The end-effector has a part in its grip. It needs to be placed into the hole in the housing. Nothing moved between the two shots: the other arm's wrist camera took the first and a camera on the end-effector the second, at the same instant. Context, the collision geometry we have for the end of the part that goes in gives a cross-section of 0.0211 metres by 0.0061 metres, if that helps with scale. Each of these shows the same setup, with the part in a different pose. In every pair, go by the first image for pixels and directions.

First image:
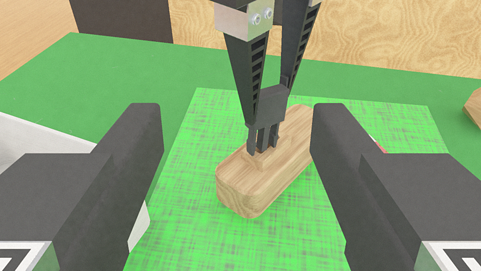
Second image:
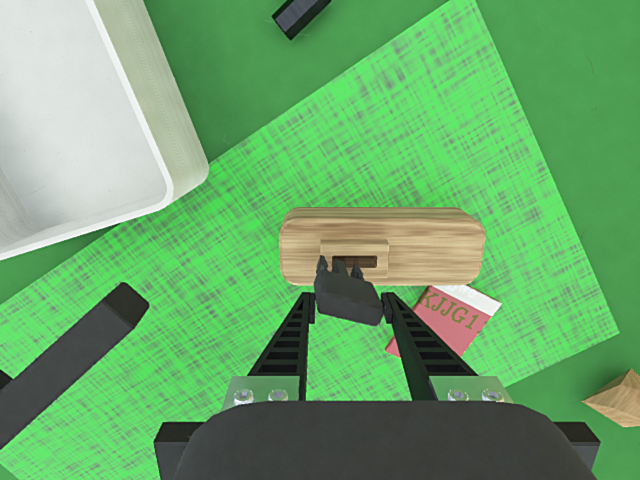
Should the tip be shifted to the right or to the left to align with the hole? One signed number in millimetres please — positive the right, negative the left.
3.4

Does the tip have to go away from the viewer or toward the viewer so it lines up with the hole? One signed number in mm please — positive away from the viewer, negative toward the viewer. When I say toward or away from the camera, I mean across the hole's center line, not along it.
7.5

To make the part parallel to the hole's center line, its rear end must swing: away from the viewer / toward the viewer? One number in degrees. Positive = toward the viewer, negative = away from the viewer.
4

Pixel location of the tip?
[261, 148]

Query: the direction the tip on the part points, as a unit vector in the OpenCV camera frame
[-0.06, 0.79, 0.61]

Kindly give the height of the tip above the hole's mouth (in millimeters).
1.6 mm

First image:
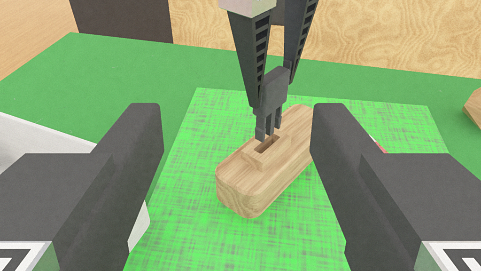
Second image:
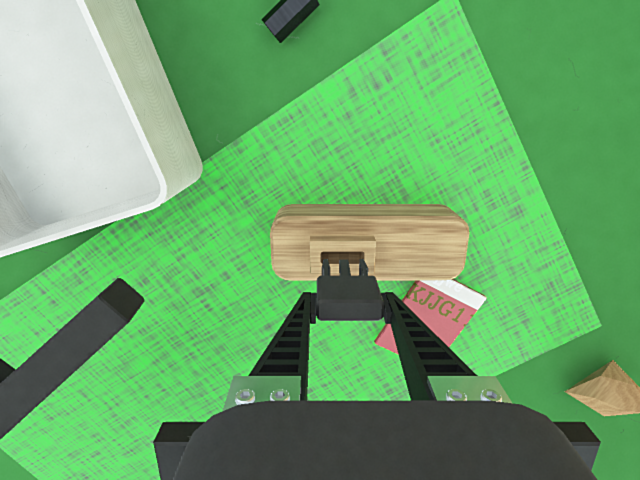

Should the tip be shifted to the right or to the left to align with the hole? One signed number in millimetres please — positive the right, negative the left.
0.0

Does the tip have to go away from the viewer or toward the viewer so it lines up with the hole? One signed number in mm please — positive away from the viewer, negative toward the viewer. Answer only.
0.0

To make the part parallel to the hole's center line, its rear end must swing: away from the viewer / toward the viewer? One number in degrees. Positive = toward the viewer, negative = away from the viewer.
0

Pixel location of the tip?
[267, 133]

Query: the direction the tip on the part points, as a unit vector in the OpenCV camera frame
[0.00, 0.76, 0.65]

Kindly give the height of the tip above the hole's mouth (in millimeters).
8.7 mm

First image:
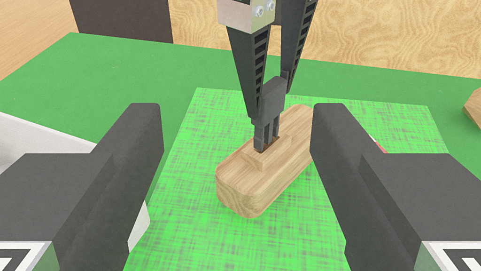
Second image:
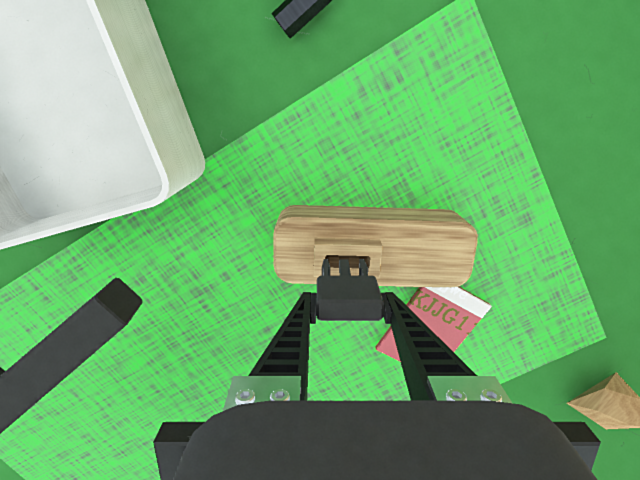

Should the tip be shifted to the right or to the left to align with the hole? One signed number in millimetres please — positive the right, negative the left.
0.8

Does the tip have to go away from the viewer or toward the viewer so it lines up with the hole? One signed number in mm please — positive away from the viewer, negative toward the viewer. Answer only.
1.9

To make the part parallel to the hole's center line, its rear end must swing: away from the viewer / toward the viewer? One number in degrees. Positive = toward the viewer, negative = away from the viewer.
0

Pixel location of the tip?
[265, 141]

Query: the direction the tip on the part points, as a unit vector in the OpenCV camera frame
[0.00, 0.76, 0.65]

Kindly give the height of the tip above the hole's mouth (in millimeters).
2.9 mm
